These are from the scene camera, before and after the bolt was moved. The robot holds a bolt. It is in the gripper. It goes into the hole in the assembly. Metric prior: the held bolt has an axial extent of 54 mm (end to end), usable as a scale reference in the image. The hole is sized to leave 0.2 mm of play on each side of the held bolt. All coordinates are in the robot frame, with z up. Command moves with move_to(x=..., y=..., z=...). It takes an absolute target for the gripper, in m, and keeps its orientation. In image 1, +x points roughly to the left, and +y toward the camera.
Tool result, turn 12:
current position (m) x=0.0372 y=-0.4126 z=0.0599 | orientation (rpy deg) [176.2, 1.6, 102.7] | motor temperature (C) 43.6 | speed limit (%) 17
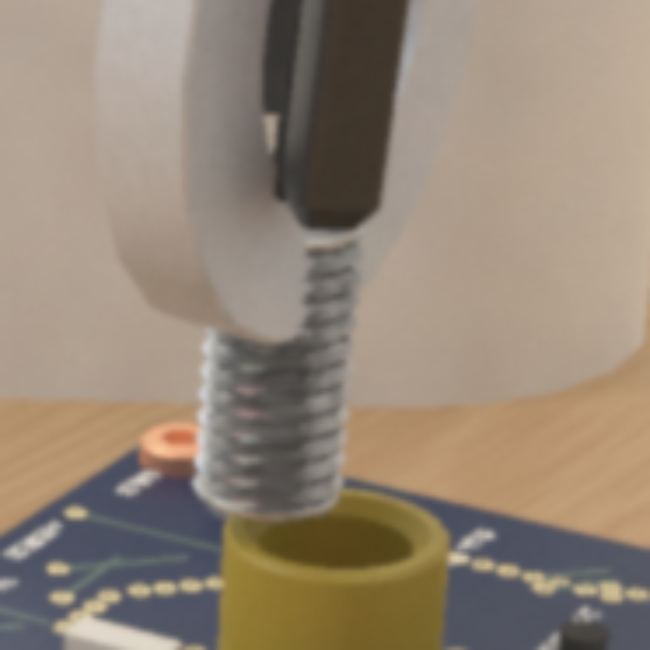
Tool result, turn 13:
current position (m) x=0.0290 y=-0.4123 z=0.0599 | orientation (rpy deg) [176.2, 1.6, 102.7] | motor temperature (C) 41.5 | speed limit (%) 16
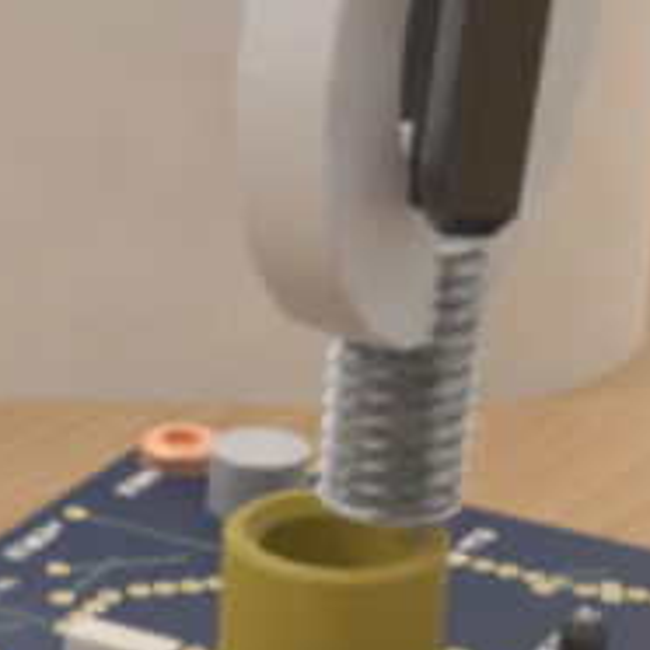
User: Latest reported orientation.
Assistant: [176.2, 1.6, 102.7]
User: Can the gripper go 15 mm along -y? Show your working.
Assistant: Now at x=0.0290 y=-0.4123 z=0.0599
Move by x=0.0000 y=-0.0150 z=0.0000
x: 0.0290 + 0.0000 = 0.0290
y: -0.4123 - 0.0150 = -0.4273
z: 0.0599 + 0.0000 = 0.0599
Answer: move_to(x=0.0290, y=-0.4273, z=0.0599)
